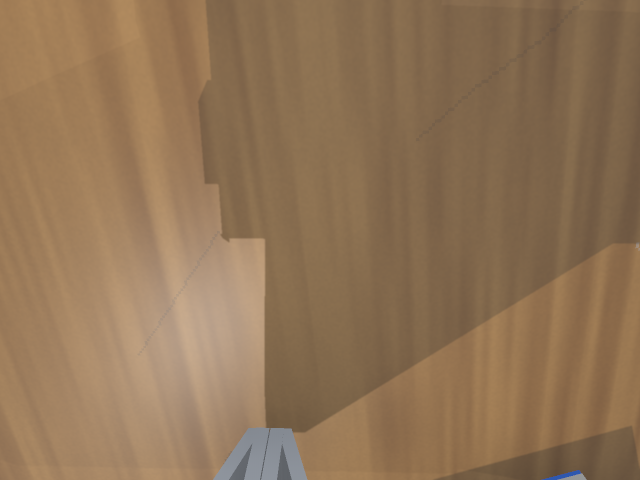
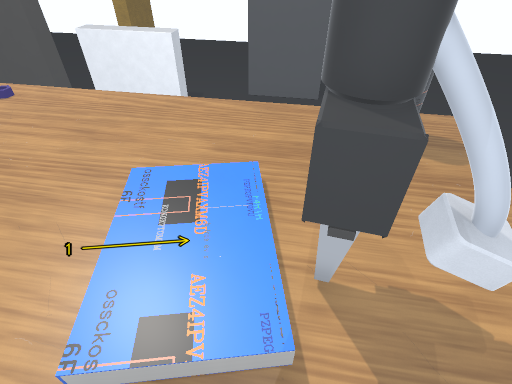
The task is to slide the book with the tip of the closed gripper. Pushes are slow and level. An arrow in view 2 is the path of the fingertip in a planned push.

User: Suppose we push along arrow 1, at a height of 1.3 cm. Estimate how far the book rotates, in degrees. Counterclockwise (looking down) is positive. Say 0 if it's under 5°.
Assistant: 0
